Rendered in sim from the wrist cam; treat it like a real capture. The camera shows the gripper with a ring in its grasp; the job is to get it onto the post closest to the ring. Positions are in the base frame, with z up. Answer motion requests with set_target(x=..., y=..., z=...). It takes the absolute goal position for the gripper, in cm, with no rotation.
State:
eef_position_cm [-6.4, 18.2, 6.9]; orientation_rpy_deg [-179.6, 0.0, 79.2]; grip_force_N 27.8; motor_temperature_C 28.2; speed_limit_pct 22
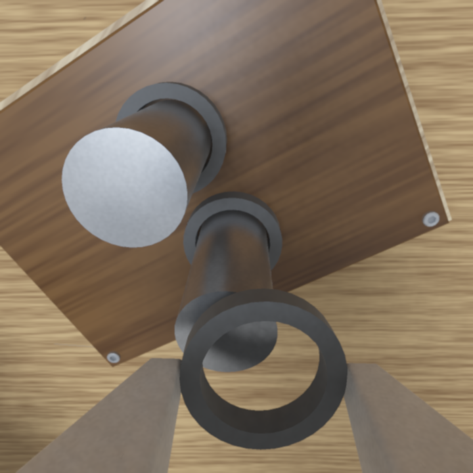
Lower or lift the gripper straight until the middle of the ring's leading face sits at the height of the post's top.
set_target(x=-6.4, y=18.2, z=6.4)
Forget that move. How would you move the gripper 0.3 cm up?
set_target(x=-6.4, y=18.2, z=7.2)
